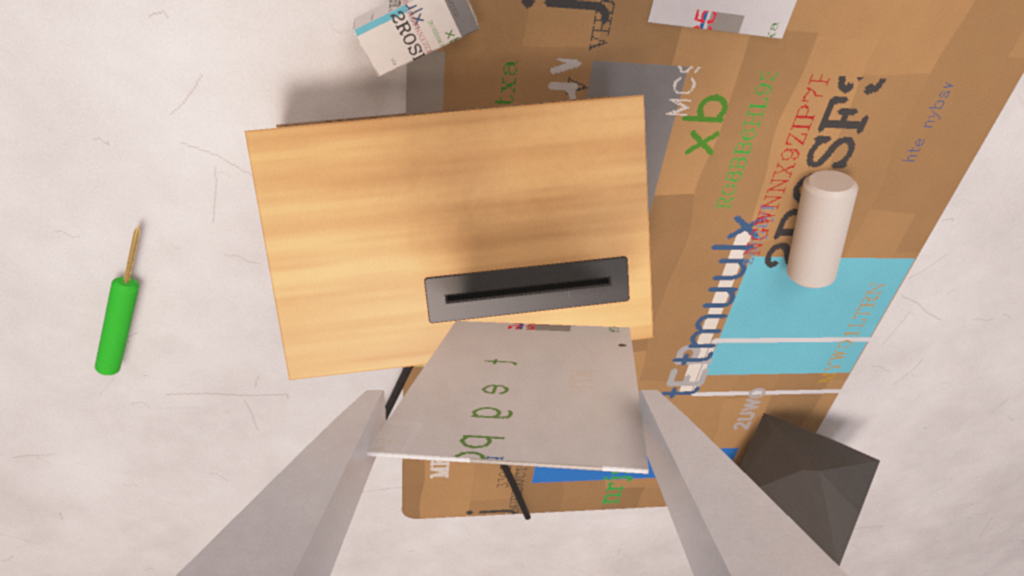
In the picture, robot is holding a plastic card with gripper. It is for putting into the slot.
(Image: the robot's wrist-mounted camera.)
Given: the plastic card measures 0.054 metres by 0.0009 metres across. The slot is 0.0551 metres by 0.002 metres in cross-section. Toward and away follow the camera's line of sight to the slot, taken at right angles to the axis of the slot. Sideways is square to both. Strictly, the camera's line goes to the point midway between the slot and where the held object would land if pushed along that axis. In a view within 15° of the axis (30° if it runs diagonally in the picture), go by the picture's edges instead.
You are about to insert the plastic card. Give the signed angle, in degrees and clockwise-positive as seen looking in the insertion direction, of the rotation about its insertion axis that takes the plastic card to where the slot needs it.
-5.0°

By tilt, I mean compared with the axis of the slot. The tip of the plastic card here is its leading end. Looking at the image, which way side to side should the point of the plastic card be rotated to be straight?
Left

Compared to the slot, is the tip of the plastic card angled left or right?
Right.

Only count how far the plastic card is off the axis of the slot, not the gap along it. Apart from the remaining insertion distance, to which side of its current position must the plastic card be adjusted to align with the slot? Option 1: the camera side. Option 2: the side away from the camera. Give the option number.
1

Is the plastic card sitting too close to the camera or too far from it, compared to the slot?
Too far

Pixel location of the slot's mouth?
(528, 290)

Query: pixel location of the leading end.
(541, 325)

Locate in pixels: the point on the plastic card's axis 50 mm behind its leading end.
(524, 388)

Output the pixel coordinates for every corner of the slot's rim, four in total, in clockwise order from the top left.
(447, 296), (608, 278), (608, 284), (448, 301)

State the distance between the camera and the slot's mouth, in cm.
23.0 cm

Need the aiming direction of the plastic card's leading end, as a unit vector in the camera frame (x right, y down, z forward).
[0.12, -0.25, 0.96]

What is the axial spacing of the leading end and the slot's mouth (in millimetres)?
20.1 mm

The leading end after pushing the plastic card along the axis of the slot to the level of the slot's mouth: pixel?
(533, 308)
